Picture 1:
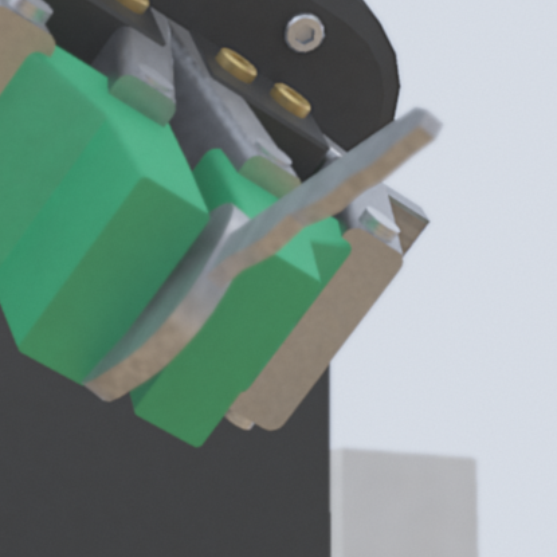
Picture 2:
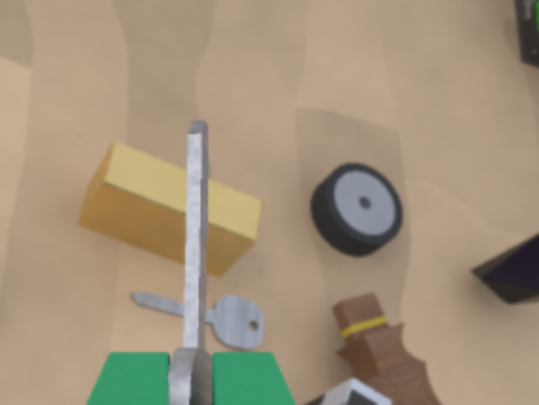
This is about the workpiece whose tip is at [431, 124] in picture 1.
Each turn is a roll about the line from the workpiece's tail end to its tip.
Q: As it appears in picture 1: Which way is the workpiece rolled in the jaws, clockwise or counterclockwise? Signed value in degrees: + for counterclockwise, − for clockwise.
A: -11
